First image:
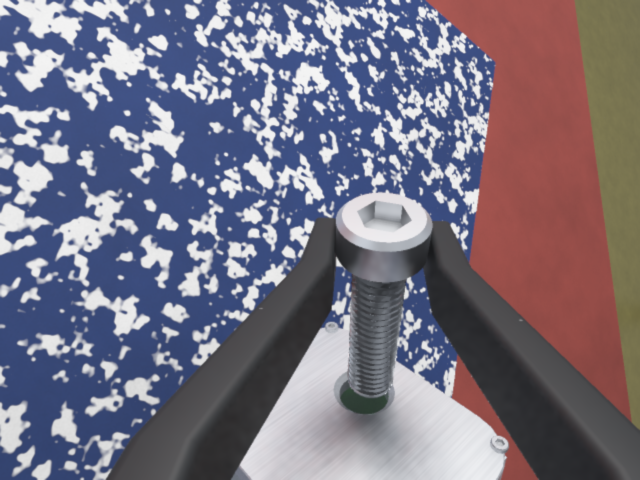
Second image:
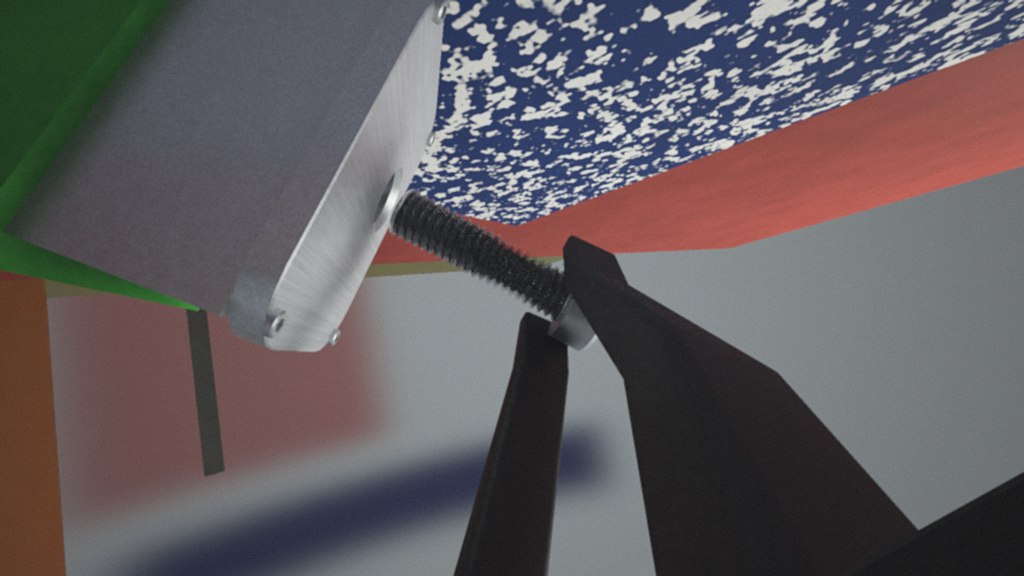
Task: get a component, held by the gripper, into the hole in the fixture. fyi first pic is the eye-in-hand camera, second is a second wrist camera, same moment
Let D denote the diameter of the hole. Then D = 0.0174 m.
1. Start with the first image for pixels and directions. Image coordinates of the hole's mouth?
(364, 390)
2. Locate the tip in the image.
(370, 379)
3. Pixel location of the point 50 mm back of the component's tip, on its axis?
(379, 273)
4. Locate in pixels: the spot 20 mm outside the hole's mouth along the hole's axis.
(366, 347)
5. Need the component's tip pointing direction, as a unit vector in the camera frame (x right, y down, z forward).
[0.01, 0.78, 0.63]
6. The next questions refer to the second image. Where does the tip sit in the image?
(401, 210)
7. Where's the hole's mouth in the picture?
(388, 200)
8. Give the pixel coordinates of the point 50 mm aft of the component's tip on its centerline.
(543, 287)
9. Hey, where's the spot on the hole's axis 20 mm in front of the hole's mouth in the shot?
(449, 227)
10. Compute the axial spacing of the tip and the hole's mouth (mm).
4.6 mm
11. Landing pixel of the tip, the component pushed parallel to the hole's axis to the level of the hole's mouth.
(387, 204)
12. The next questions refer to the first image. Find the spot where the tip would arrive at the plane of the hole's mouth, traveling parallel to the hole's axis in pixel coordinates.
(369, 388)
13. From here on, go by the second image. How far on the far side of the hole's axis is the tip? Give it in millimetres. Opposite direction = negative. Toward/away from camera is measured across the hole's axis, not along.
1.7
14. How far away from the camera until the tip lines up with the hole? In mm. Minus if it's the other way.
-1.7
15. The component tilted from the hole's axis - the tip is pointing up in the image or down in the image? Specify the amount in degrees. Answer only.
Up, 4°
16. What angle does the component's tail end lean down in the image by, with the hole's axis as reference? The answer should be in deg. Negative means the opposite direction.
4
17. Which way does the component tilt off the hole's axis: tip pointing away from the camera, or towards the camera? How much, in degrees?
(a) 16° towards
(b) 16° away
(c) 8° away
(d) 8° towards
c
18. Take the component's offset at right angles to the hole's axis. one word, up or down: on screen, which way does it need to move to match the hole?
up
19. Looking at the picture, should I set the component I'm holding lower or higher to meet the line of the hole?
higher
